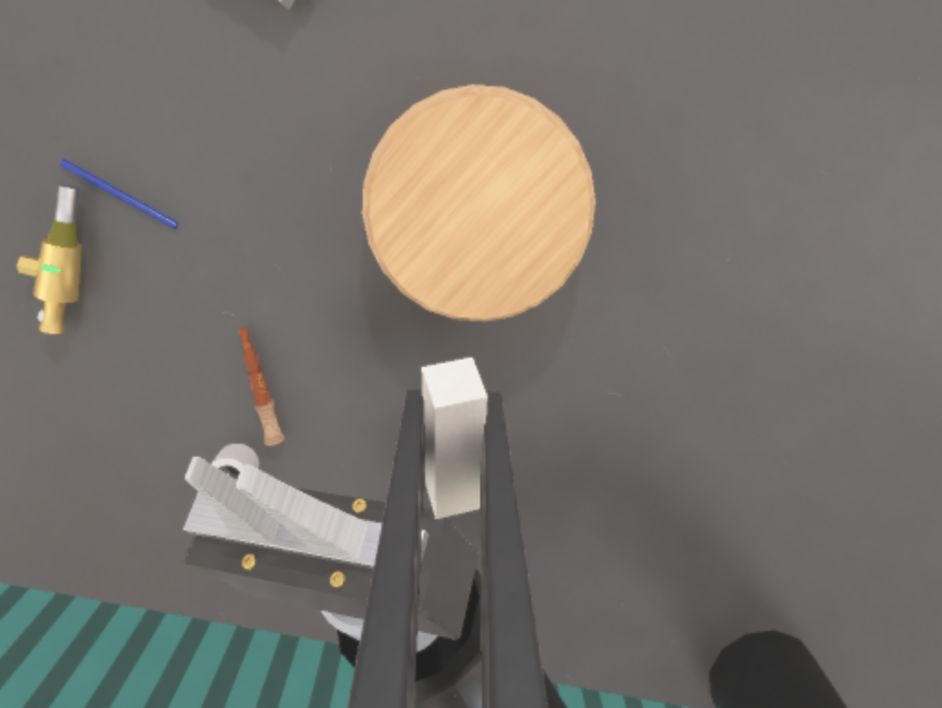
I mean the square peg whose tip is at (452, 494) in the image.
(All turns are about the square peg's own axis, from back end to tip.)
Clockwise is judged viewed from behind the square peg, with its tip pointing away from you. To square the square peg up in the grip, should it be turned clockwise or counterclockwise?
clockwise
